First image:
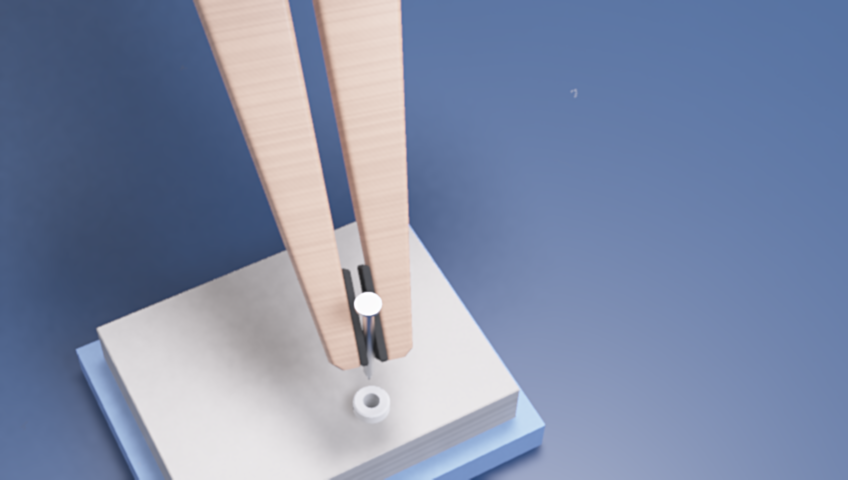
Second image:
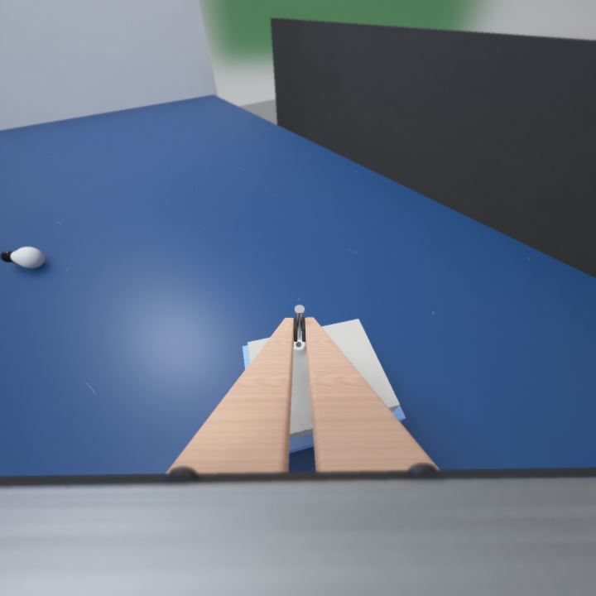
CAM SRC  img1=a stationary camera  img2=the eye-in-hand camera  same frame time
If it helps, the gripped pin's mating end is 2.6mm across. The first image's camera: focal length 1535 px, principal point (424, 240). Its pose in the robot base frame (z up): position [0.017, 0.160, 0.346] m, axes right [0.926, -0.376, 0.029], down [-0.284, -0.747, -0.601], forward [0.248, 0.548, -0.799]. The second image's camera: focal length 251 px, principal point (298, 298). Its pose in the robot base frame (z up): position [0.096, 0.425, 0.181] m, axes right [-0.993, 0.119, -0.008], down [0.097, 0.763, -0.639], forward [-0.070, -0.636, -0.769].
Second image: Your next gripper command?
It's lined up and straight, so push it straight in.
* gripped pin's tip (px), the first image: (369, 379)
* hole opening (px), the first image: (371, 400)
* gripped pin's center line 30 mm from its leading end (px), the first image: (368, 307)
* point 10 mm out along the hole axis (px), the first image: (371, 378)
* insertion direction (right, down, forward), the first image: [-0.03, 0.60, 0.80]
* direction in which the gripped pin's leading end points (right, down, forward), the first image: [-0.02, 0.60, 0.80]
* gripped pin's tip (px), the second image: (299, 337)
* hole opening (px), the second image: (298, 344)
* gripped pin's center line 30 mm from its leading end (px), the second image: (299, 310)
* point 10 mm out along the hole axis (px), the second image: (298, 337)
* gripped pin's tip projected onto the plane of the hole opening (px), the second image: (299, 344)
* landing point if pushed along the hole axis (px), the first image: (369, 400)
